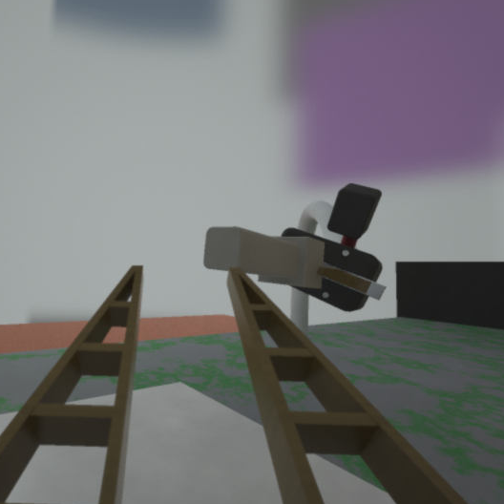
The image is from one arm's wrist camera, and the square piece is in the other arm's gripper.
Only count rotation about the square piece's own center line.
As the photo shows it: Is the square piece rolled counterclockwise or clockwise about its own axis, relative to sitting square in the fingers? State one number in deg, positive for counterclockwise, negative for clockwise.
19
